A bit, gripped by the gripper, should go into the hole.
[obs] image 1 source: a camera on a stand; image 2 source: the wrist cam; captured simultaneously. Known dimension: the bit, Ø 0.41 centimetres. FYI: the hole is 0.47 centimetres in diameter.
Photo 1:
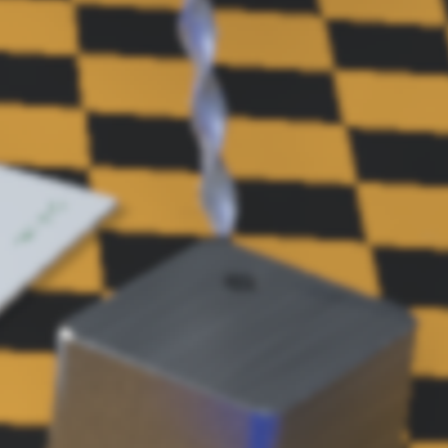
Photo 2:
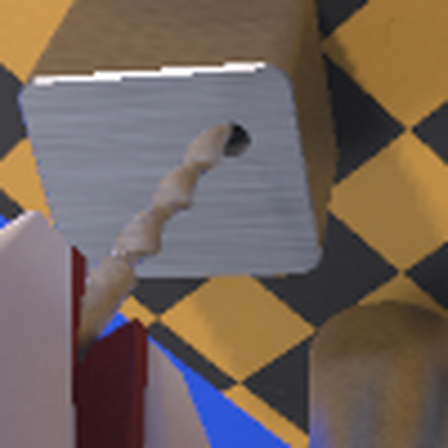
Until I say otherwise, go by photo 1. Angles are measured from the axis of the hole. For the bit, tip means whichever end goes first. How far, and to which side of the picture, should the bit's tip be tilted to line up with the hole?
12° to the left
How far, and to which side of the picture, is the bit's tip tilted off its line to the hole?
12° to the right
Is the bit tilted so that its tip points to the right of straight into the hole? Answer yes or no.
yes
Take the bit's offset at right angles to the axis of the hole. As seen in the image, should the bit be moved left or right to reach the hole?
Right
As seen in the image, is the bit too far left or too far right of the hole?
Too far left
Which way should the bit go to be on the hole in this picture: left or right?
right
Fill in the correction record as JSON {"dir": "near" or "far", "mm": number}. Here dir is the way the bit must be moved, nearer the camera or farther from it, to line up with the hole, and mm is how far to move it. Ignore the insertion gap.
{"dir": "near", "mm": 2.2}
